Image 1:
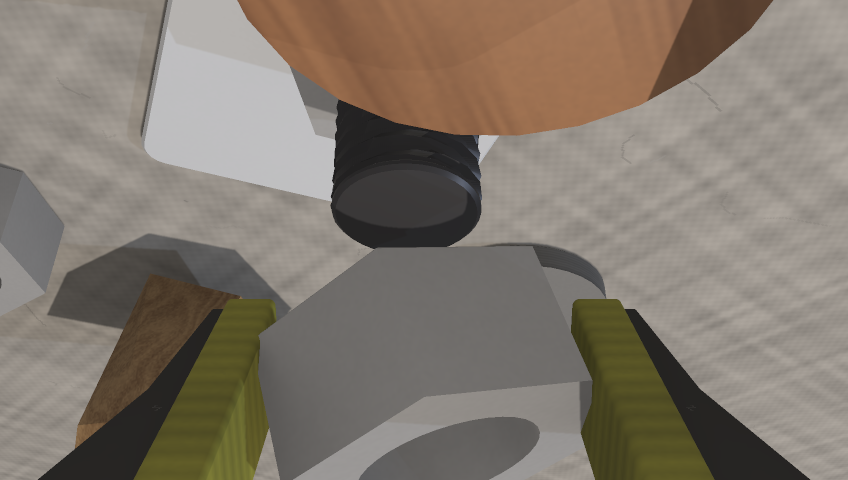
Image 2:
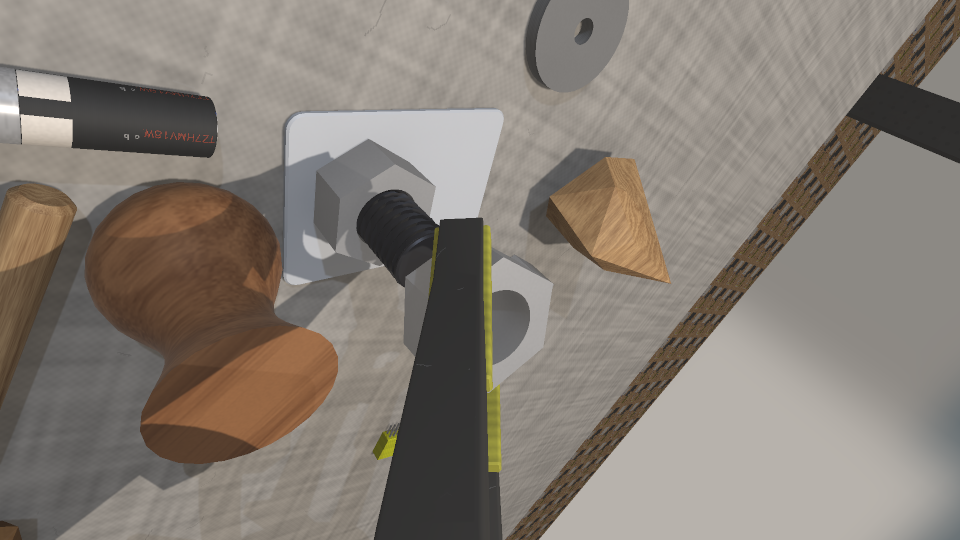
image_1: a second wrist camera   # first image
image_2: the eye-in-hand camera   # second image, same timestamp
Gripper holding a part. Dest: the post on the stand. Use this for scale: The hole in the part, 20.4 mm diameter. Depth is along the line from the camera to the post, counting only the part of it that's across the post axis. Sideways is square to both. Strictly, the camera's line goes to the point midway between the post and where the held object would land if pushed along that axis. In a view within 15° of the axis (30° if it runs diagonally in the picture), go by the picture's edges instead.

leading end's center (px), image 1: (405, 329)
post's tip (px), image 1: (406, 214)
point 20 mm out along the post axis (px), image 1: (404, 355)
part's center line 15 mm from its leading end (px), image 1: (443, 446)
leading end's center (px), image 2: (460, 299)
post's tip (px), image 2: (427, 263)
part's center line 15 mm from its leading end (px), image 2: (491, 325)
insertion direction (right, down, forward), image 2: [-0.58, -0.58, 0.57]
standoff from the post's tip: 16.6 mm
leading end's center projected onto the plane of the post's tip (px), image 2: (427, 262)
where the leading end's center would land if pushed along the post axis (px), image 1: (407, 215)

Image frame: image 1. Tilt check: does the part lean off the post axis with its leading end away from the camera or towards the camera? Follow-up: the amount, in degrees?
away, 1 degree

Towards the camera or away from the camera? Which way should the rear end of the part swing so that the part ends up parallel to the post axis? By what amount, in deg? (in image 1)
away, 1 degree

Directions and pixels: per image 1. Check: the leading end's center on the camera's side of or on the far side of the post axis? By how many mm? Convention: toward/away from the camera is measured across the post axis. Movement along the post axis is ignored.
far side, 0.1 mm

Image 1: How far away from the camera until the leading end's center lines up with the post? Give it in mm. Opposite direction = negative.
-0.1

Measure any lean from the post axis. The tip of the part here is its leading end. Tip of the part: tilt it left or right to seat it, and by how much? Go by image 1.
Right by 17°

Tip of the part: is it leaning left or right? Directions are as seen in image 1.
Left.
